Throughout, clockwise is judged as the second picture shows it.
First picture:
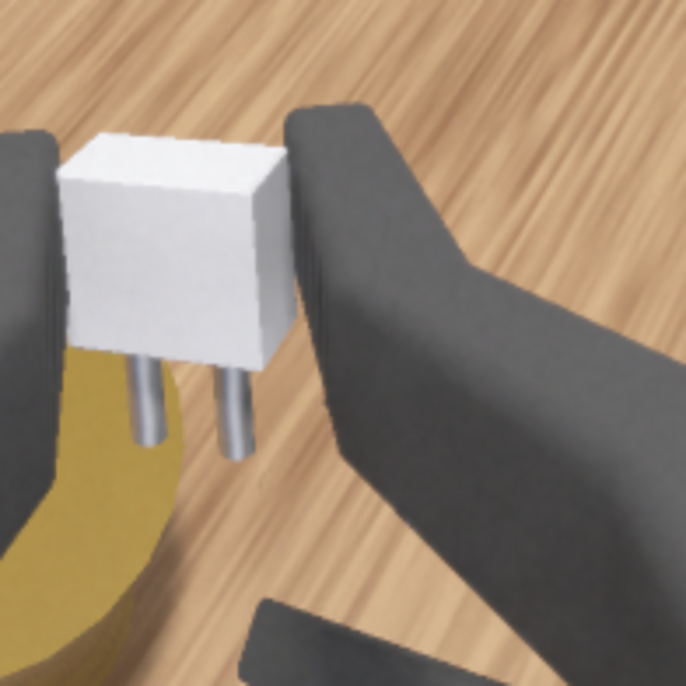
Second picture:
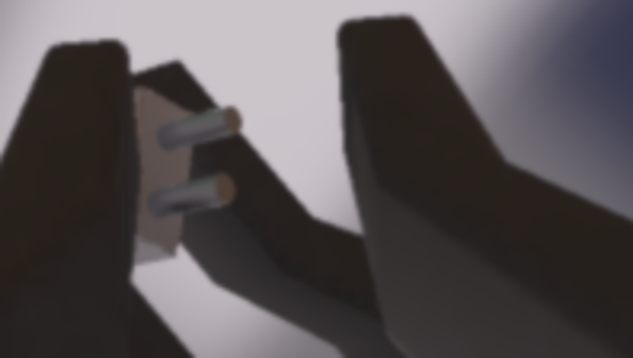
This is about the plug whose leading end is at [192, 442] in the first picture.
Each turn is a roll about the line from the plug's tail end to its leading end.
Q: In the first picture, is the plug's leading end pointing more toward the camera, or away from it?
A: Away

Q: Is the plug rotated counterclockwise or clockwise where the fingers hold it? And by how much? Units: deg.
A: Counterclockwise, 24 degrees

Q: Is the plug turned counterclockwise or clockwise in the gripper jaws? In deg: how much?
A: Counterclockwise, 24 degrees
